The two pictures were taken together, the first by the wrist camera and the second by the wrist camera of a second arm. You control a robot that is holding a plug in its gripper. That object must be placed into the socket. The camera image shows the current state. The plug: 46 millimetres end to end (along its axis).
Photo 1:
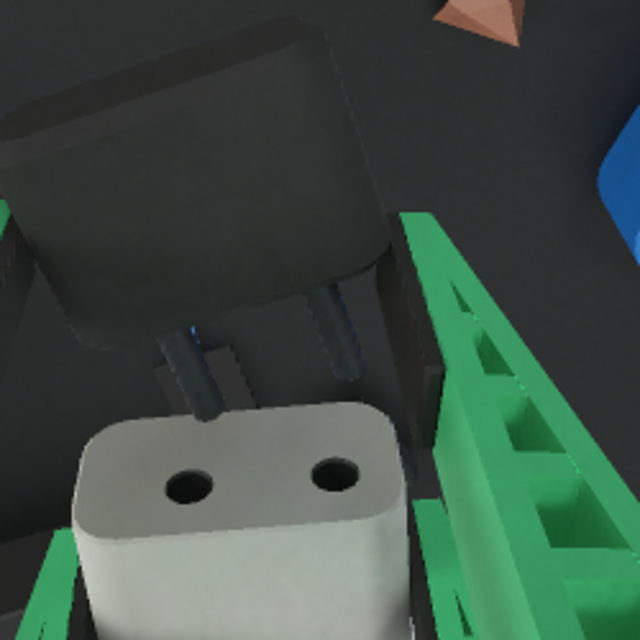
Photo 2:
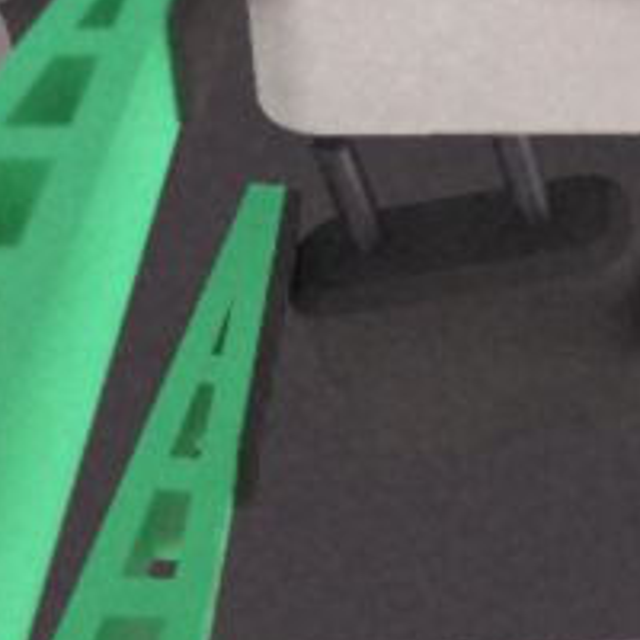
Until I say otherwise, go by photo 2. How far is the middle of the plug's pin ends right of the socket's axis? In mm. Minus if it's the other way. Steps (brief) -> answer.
Leading end at (415, 123), socket at (446, 73)
Gap along the axis ≈ 10.7 mm
Pushed straight in, it lands at (413, 45)
Its miss has a component of 32.5 px left
Scale that way ≈ 9.98 px/mm
Offset = 32.5 / 9.98 = 3.3 mm
Final answer: -3.3
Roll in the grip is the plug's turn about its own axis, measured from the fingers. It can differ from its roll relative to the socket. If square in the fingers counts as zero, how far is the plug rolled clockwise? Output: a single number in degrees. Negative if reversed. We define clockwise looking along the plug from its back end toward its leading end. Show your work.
Across its leading end, its midline runs from (310, 141) to (522, 104)
Square in the fingers, that would run from (310, 142) to (522, 103)
So it's rolled about 0°
Final answer: 0
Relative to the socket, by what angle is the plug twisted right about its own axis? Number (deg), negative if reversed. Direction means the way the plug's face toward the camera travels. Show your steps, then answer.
Across its leading end, its midline runs from (310, 141) to (522, 104)
Matched to the socket, that would run from (310, 142) to (522, 103)
So it's rolled about 1° left
Final answer: -1
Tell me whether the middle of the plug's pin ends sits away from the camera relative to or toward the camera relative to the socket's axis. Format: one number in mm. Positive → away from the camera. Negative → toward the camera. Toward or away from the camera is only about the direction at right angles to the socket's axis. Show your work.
Photo 2: leading end at (415, 123), socket at (446, 73)
Photo 1: leading end at (280, 392), socket at (262, 480)
Let g be the gap along the axis, d the offset away from photo 2's camera, and s the offset to the right in photo 2
s ≈ -3.3 mm
In photo 2 it looks 5.1 mm out along the axis: 0.74 g - 0.67 d - 0.01 s = 5.1
In photo 1 it looks 10.5 mm out along the axis: 0.74 g + 0.67 d + 0.08 s = 10.5
Solving: g = 10.7 mm, d = 4.3 mm
Final answer: 4.3
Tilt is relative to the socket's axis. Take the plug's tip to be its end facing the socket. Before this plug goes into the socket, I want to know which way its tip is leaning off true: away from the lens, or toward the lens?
Away from the lens
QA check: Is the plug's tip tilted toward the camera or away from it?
The tip is tilted 2° away from the camera.
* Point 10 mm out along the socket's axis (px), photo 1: (254, 419)
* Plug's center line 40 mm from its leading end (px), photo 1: (166, 124)
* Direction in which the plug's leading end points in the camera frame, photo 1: [0.33, 0.84, 0.44]
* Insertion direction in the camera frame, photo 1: [0.09, 0.89, 0.45]
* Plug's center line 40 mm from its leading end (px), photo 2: (500, 362)
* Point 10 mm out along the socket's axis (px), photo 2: (447, 146)
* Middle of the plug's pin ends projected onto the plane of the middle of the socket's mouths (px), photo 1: (287, 456)
